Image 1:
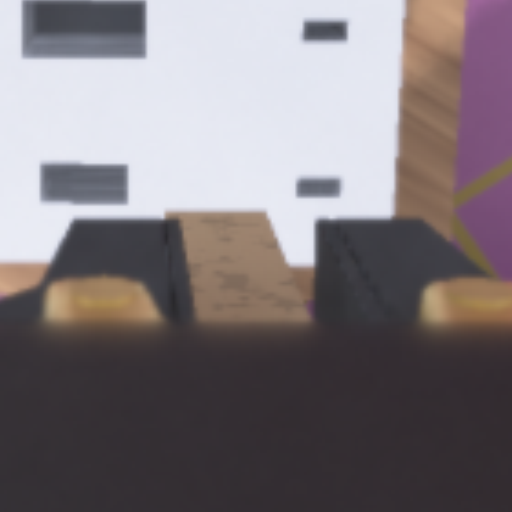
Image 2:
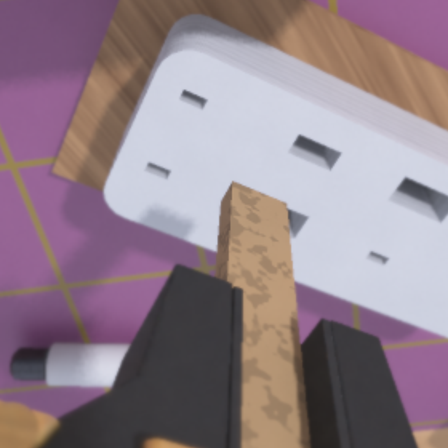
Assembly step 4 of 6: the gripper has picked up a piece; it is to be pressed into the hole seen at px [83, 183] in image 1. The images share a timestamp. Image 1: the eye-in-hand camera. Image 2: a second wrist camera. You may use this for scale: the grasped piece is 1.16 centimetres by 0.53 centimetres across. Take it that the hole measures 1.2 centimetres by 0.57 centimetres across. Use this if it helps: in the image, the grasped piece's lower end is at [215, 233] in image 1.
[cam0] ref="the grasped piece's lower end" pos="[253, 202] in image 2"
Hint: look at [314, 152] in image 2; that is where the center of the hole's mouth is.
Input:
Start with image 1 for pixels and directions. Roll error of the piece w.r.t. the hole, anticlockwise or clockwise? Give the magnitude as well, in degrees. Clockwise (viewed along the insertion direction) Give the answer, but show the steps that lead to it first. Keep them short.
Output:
Across its tip, its midline runs from [164, 233] to [265, 233]
Matched to the hole, that would run from [164, 232] to [265, 233]
So it's rolled about 0°
Final answer: 0 deg

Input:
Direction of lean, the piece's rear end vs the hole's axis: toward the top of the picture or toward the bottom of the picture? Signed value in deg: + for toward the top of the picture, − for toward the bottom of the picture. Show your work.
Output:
Tip at [215, 233]
20 mm back along its center line: [230, 292]
If it were straight, that would be at [225, 292]
The difference has a component of 0.3 px toward the bottom of the picture
At about 9.54 px/mm, that's 0.3 / 9.54 = 0.0 mm
Its rear end leans asin(0.0 / 20) = 0° that way
Final answer: 0

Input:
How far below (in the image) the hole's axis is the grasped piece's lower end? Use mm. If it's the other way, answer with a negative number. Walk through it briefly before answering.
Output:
Tip at [215, 233], hole at [83, 183]
Gap along the axis ≈ 28.1 mm
Pushed straight in, it lands at [204, 172]
Its miss has a component of 12.9 px toward the top of the picture
Scale that way ≈ 7.08 px/mm
Offset = 12.9 / 7.08 = 1.8 mm
Final answer: -1.8

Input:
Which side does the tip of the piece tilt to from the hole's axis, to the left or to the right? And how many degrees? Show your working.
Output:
Tip at [215, 233]
20 mm back along its center line: [230, 292]
If it were straight, that would be at [225, 292]
The difference has a component of 4.8 px to the right
At about 10.07 px/mm, that's 4.8 / 10.07 = 0.5 mm
Its rear end leans asin(0.5 / 20) = 1° that way, so its tip points to the left
Final answer: Left, 1 deg

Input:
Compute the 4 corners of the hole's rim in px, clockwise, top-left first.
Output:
[39, 163], [127, 164], [127, 204], [40, 203]

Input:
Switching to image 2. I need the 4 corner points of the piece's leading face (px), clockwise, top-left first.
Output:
[232, 180], [286, 203], [274, 223], [220, 201]

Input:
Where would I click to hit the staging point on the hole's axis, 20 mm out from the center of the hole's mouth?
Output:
[326, 201]

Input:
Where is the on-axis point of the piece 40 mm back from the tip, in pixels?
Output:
[255, 379]

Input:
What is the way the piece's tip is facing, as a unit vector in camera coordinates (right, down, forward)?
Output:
[0.00, -0.49, 0.87]

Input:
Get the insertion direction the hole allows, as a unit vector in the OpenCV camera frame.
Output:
[-0.02, -0.50, 0.87]

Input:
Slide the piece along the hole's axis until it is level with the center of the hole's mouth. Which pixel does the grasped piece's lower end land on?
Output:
[250, 132]
